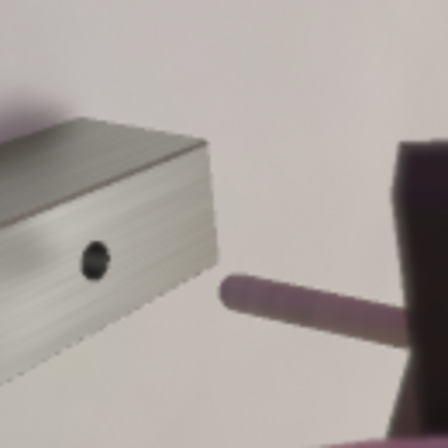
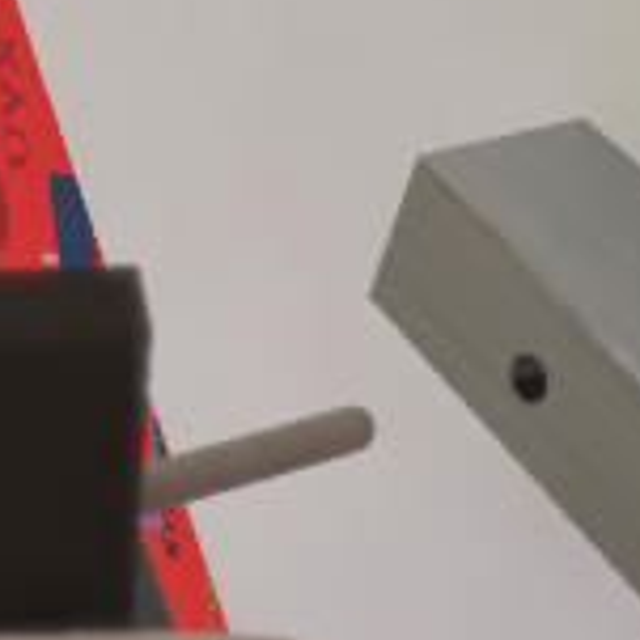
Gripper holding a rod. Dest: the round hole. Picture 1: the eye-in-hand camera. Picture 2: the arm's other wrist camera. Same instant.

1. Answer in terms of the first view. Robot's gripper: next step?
It's lined up and straight, so push it straight in.
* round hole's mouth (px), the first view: (95, 261)
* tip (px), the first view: (222, 289)
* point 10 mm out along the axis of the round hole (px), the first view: (162, 276)
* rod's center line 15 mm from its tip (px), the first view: (332, 313)
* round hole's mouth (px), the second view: (528, 378)
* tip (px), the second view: (370, 423)
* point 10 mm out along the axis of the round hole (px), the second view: (445, 402)
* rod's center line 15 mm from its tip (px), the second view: (234, 463)
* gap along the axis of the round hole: 18.6 mm
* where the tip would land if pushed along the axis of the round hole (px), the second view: (527, 378)
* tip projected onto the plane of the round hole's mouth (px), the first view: (95, 260)

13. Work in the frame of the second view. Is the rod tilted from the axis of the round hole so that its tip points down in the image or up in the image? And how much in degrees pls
0.3° up
